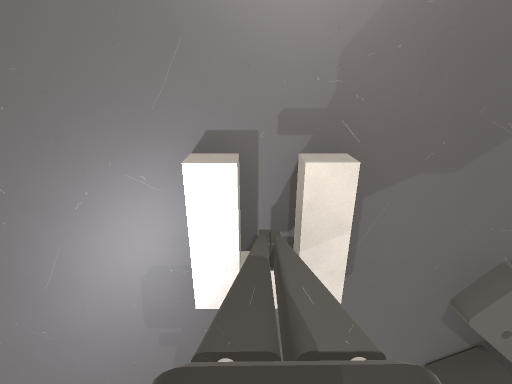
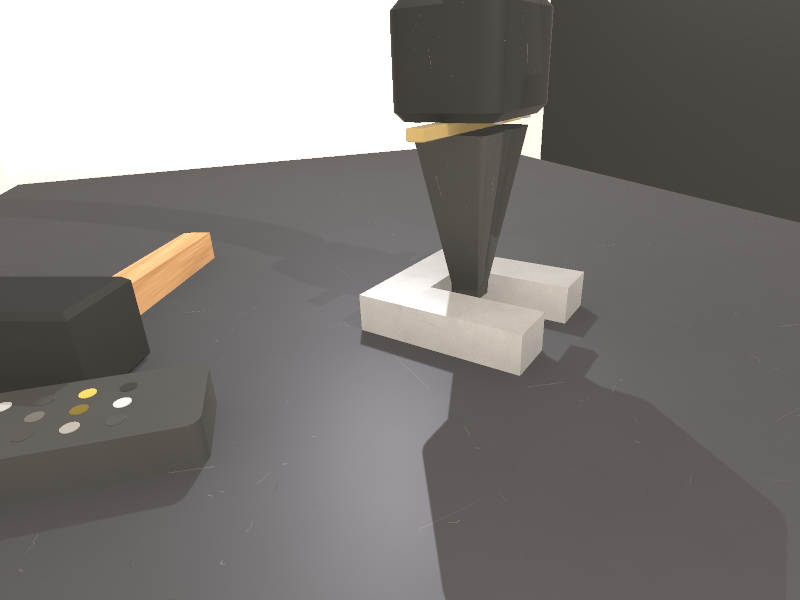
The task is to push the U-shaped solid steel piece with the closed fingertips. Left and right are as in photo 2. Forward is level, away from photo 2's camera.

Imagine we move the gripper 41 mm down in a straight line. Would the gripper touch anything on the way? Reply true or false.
true
